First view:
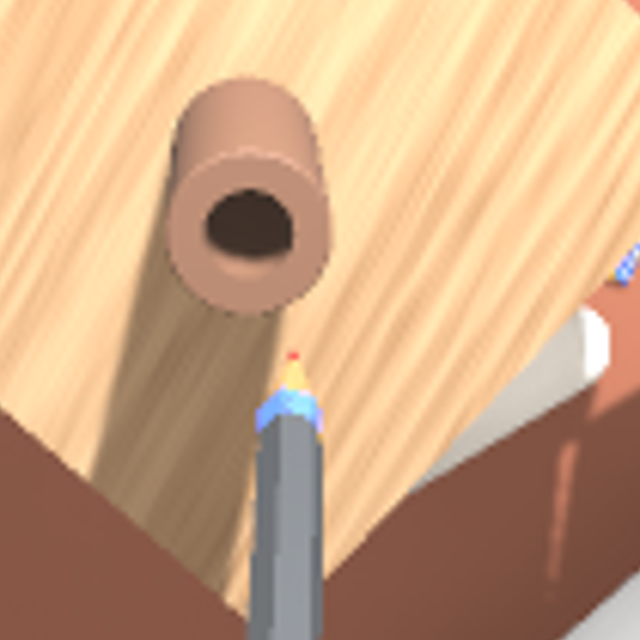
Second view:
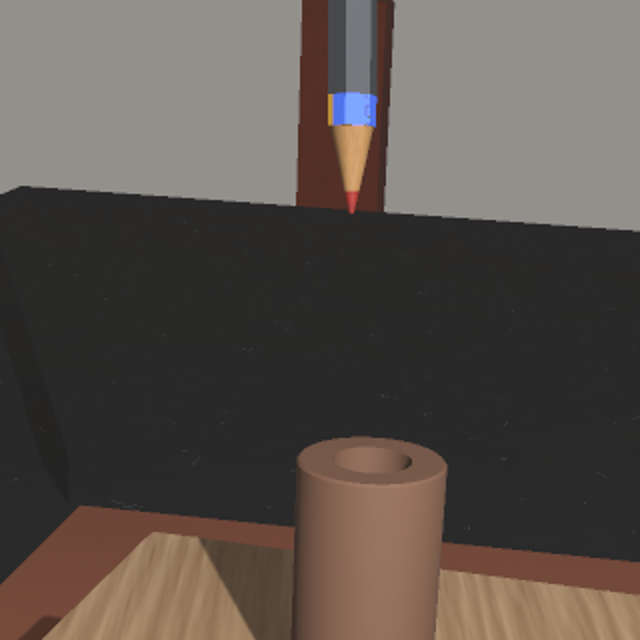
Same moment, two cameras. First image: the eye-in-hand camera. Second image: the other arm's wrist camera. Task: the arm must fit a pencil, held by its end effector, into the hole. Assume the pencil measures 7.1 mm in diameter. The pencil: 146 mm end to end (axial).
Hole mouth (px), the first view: [248, 233]
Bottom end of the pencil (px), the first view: [293, 353]
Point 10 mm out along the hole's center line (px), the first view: [250, 259]
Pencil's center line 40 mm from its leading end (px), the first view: [285, 591]
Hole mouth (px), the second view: [372, 459]
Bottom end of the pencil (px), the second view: [351, 212]
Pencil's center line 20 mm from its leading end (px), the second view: [352, 67]
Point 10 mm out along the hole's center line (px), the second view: [375, 396]
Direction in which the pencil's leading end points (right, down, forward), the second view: [-0.02, 0.98, 0.18]
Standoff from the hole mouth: 37.4 mm
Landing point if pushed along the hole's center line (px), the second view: [340, 460]
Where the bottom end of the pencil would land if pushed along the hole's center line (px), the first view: [282, 245]

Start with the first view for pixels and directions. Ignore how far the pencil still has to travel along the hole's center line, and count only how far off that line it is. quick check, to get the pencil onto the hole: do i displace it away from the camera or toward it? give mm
toward the camera, 1.9 mm

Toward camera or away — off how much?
1.9 mm away from the camera.

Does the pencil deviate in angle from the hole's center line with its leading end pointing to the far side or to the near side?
Near side

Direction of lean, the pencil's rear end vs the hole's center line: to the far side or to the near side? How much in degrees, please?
Far side, 10.2°

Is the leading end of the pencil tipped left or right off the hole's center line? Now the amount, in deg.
Right, 4.1°

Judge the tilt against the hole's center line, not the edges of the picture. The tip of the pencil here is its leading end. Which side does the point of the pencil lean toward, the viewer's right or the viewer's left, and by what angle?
The viewer's right, 4.1°

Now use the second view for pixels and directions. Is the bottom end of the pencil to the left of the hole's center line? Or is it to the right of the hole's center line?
Left

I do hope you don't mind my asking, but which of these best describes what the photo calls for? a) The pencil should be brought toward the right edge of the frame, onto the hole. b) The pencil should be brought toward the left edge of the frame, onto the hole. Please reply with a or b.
a

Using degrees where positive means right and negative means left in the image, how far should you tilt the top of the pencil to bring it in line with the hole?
2.2°

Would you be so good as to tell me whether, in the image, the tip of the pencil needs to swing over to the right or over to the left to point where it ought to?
It needs to swing 2.2° over to the left.
